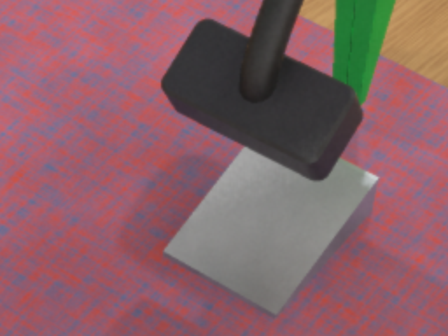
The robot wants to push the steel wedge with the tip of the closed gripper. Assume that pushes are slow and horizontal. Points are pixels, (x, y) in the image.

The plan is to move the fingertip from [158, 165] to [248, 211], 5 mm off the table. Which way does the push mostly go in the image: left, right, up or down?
right

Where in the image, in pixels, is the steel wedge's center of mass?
[282, 208]

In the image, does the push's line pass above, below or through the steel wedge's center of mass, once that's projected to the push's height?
Below it

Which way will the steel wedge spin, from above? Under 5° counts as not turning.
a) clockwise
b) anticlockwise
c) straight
b
